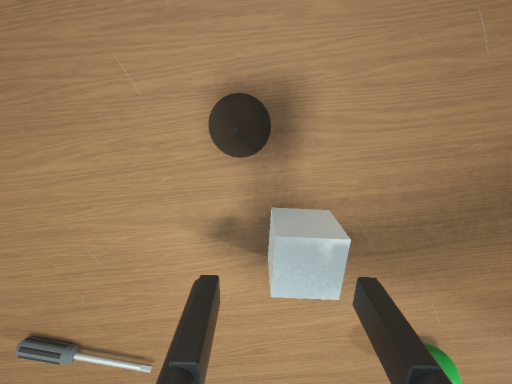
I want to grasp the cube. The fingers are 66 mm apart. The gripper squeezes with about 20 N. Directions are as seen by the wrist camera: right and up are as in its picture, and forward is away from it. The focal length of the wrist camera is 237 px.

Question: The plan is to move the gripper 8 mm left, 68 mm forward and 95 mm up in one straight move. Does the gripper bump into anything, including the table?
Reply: Yes.

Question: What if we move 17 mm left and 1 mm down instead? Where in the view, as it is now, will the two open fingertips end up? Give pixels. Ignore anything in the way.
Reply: (184, 292) and (318, 294)

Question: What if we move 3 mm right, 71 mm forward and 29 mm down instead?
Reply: (237, 289) and (320, 291)

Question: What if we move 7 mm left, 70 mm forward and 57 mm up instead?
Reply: (224, 180) and (308, 181)

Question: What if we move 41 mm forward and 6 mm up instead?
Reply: (229, 255) and (328, 256)

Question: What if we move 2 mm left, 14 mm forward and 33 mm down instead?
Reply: (219, 339) and (339, 341)

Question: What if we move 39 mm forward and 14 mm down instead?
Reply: (229, 285) and (329, 287)

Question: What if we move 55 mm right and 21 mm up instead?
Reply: (330, 245) and (465, 247)

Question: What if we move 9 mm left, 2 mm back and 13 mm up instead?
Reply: (200, 263) and (337, 265)
